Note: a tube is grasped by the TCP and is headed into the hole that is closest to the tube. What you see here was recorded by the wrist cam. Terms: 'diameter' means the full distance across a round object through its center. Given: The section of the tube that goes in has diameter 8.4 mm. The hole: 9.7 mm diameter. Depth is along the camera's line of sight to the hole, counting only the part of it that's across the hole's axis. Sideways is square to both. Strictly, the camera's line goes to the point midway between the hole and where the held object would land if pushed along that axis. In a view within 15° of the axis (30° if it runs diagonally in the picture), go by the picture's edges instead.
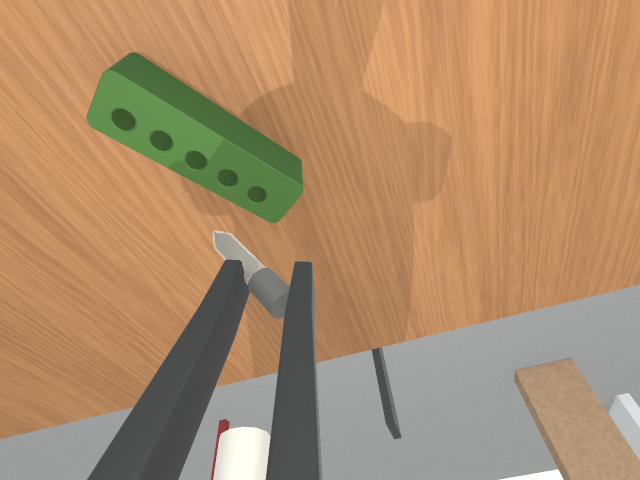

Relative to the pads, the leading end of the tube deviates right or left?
Left
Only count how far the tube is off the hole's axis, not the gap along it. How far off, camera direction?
3 mm too close to the camera.
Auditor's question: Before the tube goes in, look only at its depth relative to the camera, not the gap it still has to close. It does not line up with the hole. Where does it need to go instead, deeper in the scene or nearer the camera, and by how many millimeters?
Deeper in the scene, 3 mm
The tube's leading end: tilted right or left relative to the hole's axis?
Left
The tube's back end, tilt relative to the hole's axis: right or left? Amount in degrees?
31 degrees right
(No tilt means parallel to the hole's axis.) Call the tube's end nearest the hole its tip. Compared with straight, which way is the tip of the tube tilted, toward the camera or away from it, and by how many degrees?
Away from the camera, 17°
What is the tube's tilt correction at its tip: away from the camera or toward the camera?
The tip needs 17° toward the camera.
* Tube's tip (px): (215, 232)
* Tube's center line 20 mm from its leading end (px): (239, 258)
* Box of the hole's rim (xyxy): [217, 170, 237, 187]
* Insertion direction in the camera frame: [-0.07, -0.65, 0.76]
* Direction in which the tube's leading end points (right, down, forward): [-0.63, -0.47, 0.62]
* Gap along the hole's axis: 45 mm
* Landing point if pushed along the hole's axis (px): (229, 174)
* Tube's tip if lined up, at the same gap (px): (212, 237)
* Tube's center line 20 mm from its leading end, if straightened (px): (205, 268)
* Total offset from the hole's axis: 3 mm
